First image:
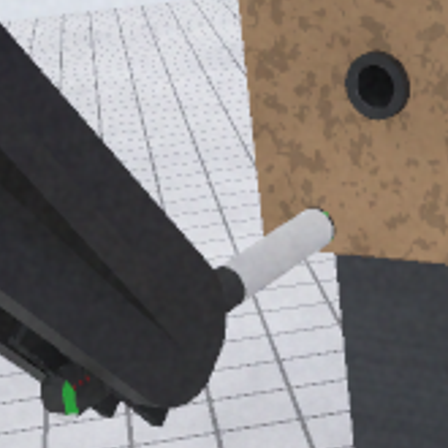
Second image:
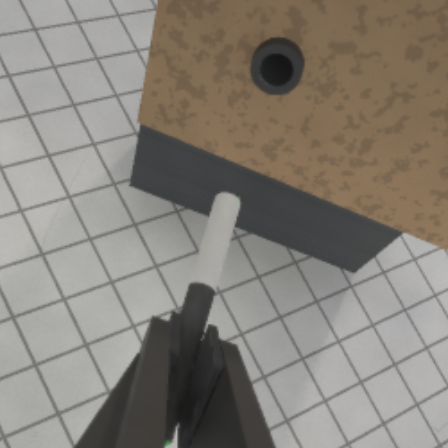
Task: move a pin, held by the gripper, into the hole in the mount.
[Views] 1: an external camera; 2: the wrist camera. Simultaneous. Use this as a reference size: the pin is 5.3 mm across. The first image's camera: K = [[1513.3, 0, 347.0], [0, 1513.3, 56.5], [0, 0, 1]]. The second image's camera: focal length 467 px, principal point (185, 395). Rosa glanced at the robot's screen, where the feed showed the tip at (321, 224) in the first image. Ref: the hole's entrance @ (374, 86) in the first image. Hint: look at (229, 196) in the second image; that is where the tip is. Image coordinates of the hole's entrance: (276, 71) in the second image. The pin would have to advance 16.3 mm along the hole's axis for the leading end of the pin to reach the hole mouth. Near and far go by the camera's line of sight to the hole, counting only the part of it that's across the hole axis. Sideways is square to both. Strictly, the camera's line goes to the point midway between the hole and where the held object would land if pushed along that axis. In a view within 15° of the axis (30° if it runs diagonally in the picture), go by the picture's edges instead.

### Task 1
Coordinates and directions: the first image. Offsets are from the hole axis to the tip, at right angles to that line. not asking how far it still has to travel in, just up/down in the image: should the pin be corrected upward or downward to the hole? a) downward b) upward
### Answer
b

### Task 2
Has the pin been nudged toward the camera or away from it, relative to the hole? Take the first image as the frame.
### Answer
Away from it

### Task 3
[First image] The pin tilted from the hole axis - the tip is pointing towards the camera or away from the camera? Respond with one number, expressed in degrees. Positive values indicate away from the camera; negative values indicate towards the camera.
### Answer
-2

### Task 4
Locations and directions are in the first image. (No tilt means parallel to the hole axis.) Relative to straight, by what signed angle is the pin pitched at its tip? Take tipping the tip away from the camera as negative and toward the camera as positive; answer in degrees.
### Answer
+2°

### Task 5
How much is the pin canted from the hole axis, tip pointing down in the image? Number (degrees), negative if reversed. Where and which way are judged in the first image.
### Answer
-4
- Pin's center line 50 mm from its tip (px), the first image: (65, 394)
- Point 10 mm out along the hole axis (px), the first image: (335, 102)
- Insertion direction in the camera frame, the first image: [0.53, -0.19, 0.83]
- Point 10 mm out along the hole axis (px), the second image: (264, 112)
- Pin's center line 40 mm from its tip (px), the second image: (174, 381)
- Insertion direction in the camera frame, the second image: [0.25, -0.93, 0.28]
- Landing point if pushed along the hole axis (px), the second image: (246, 133)
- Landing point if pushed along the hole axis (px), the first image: (384, 191)
